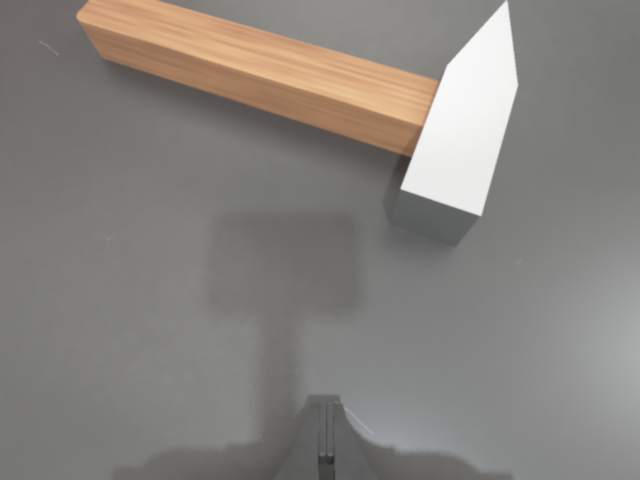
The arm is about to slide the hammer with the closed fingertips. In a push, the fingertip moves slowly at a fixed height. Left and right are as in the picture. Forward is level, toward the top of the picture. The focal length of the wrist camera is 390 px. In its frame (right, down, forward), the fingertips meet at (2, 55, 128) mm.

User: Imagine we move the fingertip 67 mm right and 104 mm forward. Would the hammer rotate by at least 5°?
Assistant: Yes.

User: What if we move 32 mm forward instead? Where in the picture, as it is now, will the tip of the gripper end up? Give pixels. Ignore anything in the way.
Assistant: (325, 312)

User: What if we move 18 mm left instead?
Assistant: (271, 407)
